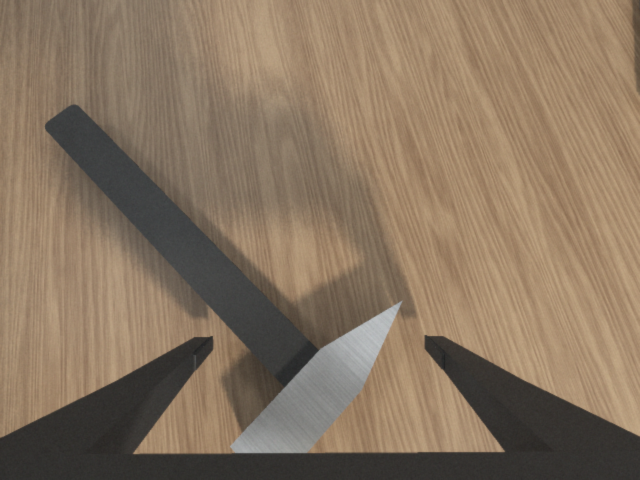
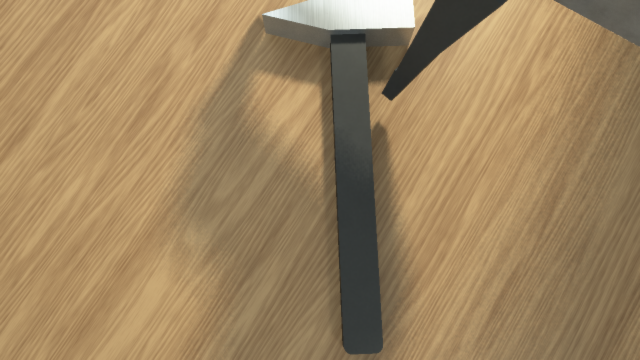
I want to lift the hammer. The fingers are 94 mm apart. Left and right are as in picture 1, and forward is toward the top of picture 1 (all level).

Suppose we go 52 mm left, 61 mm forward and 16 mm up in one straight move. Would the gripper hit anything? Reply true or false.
true
